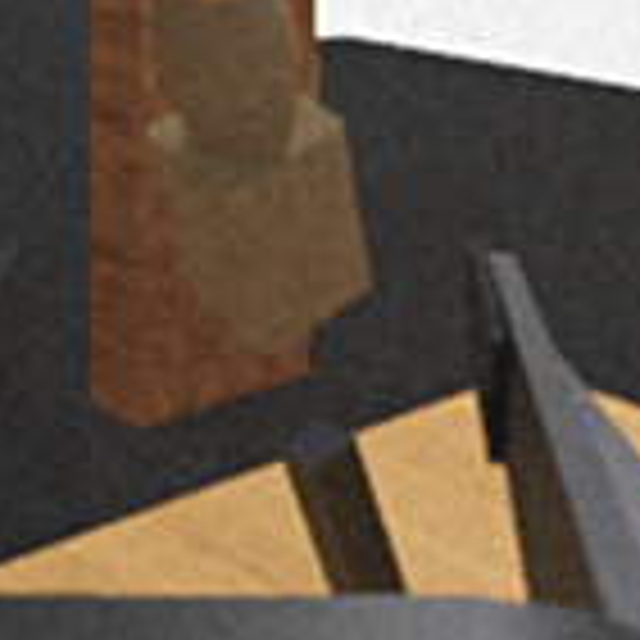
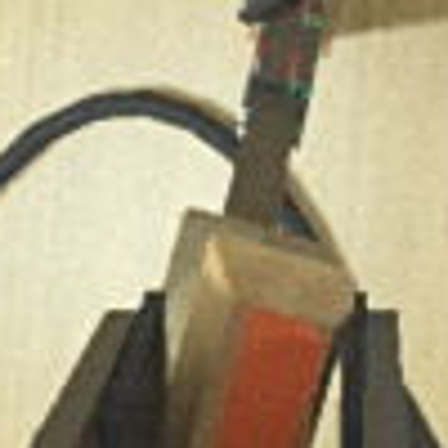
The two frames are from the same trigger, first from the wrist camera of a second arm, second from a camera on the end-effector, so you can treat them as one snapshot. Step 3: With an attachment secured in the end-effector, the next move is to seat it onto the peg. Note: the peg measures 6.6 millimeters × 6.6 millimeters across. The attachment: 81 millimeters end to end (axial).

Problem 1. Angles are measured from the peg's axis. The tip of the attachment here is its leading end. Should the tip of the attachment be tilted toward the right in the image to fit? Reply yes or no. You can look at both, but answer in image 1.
yes
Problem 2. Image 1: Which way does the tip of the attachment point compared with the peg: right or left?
Left
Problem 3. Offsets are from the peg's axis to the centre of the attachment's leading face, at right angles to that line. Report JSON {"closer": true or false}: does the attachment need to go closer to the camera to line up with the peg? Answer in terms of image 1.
{"closer": false}
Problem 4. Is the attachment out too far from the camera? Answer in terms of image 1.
No
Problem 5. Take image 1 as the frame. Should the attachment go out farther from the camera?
Yes
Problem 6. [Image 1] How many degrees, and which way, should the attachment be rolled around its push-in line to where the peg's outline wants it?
4° counterclockwise.
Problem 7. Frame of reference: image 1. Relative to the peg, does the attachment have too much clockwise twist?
Yes.
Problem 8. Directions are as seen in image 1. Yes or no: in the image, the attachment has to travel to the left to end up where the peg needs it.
Yes
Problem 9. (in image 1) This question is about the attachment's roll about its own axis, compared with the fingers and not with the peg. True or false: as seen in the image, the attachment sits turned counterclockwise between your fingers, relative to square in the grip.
False
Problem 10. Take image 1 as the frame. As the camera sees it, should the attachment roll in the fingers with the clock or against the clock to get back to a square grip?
against the clock
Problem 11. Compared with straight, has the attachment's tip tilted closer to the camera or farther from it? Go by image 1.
Farther from the camera.
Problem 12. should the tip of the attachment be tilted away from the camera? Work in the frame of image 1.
no
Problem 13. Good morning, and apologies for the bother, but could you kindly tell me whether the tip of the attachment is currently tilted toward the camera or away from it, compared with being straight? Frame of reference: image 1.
Away
